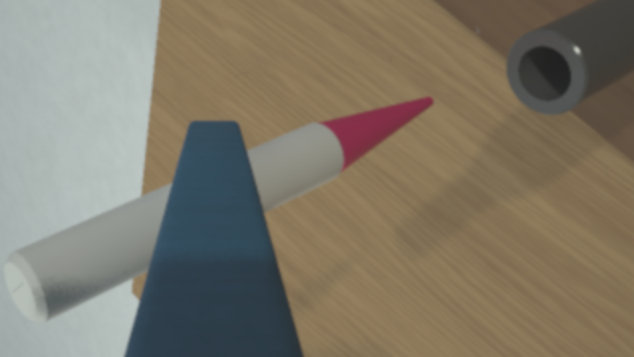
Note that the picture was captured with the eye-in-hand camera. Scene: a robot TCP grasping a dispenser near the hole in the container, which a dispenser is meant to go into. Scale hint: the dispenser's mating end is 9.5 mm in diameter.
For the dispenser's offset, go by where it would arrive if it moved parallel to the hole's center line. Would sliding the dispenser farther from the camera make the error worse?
Yes
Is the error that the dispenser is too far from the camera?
Yes
